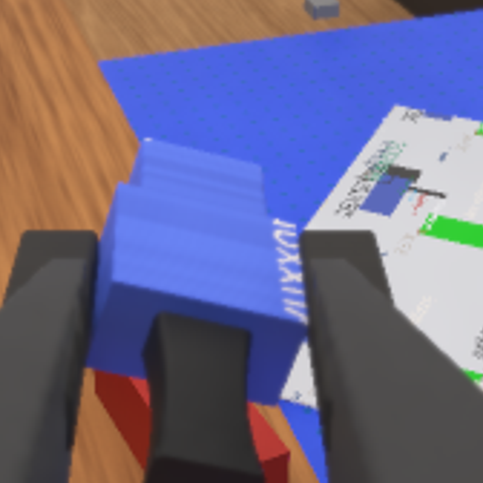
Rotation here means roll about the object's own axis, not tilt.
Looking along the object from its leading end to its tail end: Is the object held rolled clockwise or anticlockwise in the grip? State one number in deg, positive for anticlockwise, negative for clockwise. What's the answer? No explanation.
+16
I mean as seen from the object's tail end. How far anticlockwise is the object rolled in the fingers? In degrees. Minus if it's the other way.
-16
